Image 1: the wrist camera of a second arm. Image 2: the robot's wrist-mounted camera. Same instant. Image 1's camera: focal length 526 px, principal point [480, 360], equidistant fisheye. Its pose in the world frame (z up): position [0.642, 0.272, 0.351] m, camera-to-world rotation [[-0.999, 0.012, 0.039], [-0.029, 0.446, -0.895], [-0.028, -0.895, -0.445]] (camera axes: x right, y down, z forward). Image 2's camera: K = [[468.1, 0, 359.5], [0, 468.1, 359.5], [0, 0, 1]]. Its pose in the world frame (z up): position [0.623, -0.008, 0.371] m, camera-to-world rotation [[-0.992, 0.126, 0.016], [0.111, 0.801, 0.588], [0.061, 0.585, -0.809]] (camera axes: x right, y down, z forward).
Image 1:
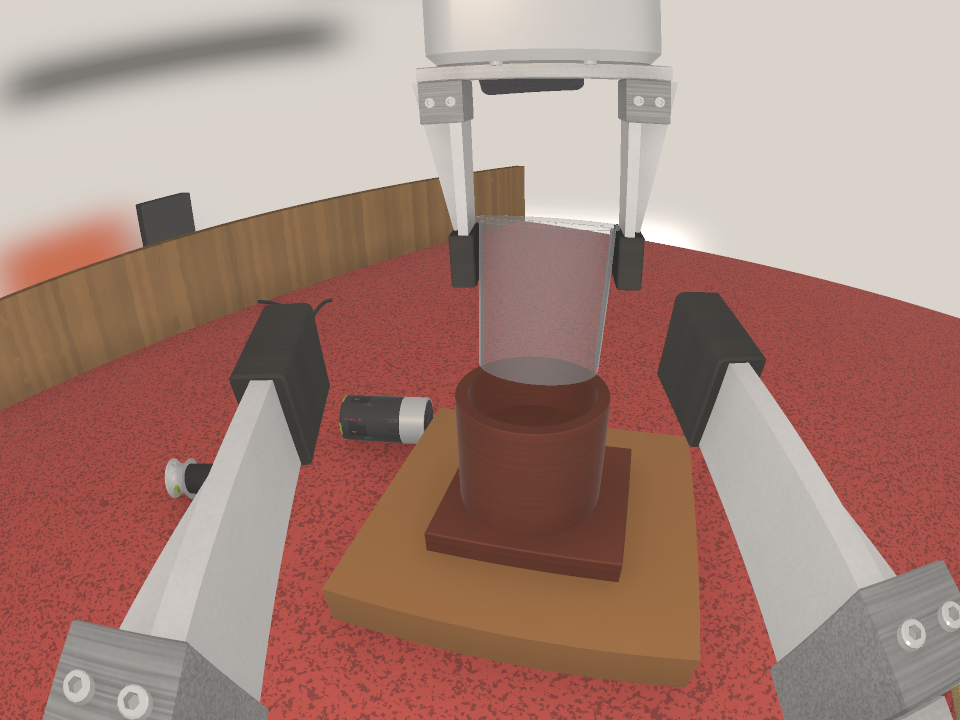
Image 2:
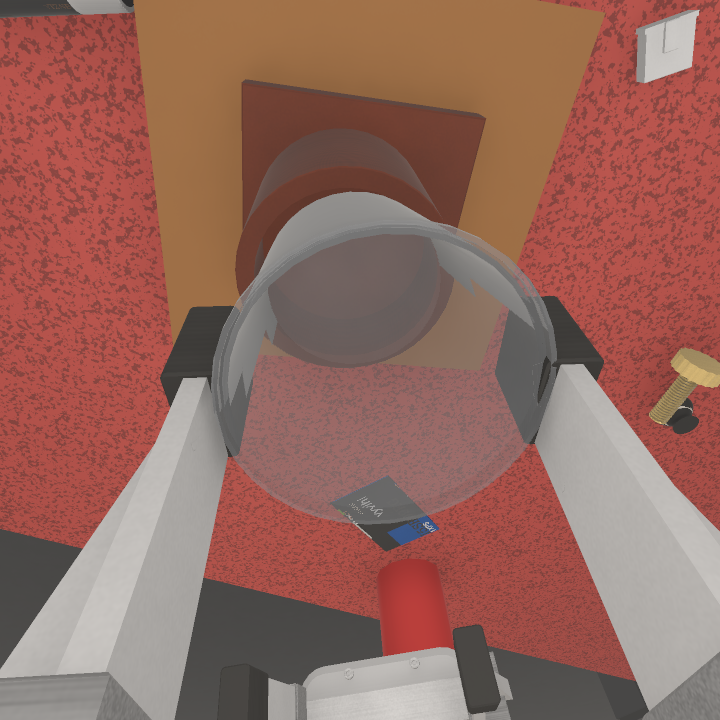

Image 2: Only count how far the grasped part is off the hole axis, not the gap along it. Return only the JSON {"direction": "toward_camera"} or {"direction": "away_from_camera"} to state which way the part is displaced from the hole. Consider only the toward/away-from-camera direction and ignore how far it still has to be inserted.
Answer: {"direction": "toward_camera"}

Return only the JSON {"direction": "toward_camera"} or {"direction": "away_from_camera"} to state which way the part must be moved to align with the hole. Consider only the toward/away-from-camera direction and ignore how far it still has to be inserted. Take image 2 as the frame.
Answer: {"direction": "away_from_camera"}

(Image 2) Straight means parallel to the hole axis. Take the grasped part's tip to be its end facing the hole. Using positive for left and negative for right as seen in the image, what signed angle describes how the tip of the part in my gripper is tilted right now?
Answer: 3°

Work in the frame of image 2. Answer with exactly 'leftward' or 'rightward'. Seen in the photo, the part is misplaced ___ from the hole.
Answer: rightward

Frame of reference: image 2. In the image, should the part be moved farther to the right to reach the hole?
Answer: No

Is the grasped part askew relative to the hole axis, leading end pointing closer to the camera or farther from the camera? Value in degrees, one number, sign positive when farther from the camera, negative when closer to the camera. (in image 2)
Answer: 9
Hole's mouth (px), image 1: [532, 390]
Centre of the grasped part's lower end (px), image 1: [538, 364]
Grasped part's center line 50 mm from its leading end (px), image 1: [545, 255]
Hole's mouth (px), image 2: [346, 281]
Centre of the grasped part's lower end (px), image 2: [355, 285]
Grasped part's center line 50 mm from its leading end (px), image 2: [377, 358]
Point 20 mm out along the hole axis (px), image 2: [349, 311]
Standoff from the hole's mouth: 11.4 mm
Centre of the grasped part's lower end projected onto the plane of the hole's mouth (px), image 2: [353, 269]
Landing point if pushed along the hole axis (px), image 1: [538, 386]

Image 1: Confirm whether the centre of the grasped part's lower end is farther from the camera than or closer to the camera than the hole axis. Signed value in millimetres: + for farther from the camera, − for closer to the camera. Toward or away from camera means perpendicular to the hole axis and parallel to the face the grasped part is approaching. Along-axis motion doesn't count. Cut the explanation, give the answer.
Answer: 4.0

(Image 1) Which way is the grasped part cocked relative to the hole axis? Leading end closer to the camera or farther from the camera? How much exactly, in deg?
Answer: Closer, 9 deg

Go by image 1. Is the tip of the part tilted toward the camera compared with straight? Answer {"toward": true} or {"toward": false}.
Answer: {"toward": true}

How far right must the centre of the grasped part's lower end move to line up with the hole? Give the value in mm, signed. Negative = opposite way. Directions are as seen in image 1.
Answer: -2.3

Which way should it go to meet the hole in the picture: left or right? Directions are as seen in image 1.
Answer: Left
